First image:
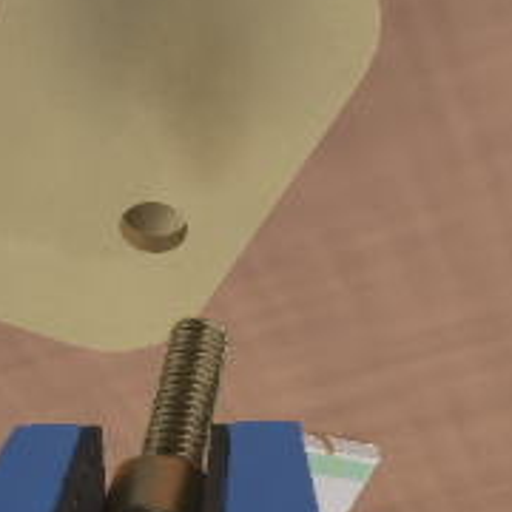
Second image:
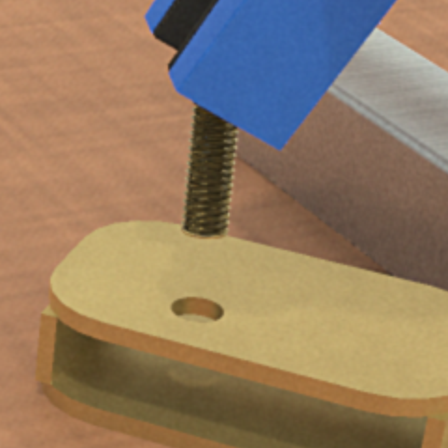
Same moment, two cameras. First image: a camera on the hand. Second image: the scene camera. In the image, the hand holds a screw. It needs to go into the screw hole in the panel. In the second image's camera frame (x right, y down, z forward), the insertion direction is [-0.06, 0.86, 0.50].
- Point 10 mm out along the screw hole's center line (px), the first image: (149, 279)
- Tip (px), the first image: (200, 336)
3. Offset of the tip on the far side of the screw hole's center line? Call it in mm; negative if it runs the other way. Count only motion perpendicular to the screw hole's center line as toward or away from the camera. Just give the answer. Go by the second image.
-7.1
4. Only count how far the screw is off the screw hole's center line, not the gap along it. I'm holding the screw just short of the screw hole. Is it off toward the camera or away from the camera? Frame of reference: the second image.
It's off toward the camera.
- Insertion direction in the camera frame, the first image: [0.01, -0.78, 0.62]
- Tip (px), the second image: (204, 232)
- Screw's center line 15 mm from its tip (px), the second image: (212, 144)
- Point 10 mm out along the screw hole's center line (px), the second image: (204, 258)
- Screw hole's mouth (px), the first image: (153, 228)
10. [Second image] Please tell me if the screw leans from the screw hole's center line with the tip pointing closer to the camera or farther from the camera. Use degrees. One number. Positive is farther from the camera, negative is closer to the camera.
-8
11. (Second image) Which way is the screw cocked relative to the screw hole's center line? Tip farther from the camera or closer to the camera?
Closer
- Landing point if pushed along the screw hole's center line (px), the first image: (204, 239)
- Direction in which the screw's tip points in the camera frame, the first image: [0.15, -0.77, 0.61]
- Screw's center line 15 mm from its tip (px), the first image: (179, 426)
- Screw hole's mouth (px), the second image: (197, 309)
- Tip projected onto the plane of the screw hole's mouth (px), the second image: (191, 328)
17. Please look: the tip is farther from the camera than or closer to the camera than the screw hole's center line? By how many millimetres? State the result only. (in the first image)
1.5 mm farther
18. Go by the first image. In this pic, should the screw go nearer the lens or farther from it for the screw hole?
Nearer
